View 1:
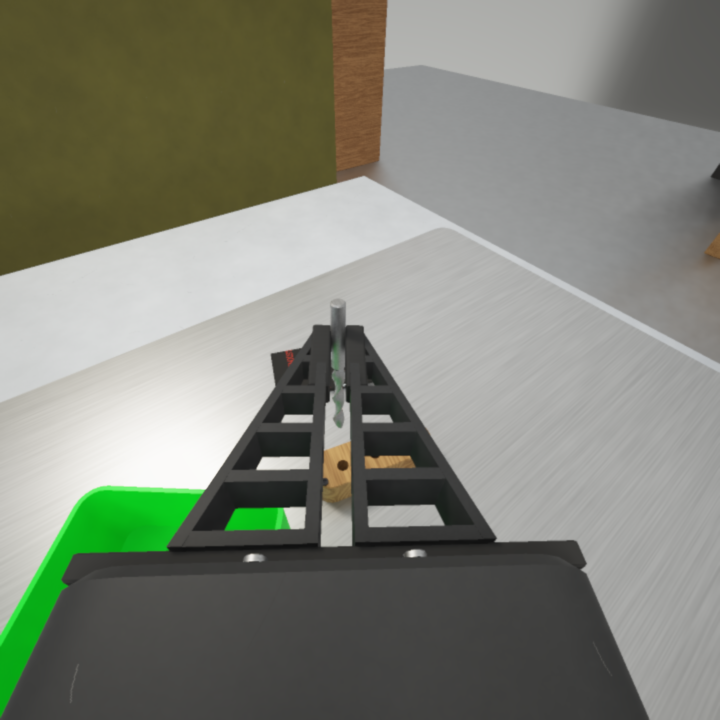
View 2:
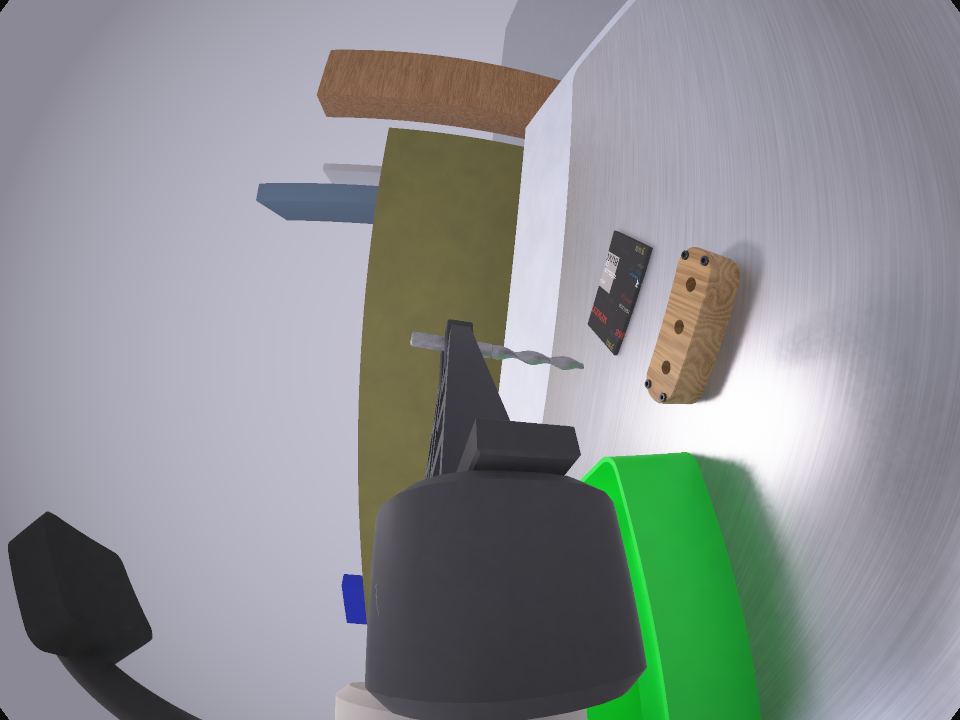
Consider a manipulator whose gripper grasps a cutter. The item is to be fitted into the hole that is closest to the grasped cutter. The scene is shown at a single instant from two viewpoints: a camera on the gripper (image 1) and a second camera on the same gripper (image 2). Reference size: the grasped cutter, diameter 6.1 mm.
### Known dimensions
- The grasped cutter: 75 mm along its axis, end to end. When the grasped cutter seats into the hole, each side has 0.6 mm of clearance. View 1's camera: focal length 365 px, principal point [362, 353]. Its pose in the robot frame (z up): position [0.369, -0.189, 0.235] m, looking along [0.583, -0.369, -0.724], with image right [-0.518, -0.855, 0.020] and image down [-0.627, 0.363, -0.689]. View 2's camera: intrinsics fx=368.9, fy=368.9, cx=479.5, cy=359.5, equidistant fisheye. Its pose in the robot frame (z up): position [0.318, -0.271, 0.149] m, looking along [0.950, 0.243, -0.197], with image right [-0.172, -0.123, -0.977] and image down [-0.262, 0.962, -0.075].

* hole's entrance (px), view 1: [342, 465]
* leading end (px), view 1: [338, 424]
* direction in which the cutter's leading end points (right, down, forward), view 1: [-0.04, 0.75, 0.66]
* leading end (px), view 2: [581, 366]
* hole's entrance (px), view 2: [666, 367]
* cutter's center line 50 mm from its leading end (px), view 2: [471, 348]
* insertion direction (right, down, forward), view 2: [0.98, 0.07, 0.20]
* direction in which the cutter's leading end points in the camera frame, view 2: [0.98, 0.15, 0.15]
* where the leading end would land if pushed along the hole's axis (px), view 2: [666, 372]
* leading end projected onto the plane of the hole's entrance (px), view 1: [340, 469]
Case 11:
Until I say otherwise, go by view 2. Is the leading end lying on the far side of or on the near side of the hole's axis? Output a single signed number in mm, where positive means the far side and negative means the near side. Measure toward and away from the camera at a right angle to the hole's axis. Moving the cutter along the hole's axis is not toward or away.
-0.8
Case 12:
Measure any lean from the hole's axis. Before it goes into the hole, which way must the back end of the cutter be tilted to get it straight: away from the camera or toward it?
The back end must be tilted 3° toward the camera.
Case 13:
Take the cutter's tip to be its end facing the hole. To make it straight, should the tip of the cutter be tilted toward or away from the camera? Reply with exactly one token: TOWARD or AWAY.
AWAY
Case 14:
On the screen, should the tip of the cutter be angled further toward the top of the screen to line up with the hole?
Yes
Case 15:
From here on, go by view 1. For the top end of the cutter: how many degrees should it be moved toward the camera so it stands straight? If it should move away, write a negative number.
+5°
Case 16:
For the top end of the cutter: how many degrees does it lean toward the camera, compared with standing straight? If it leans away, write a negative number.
-5°
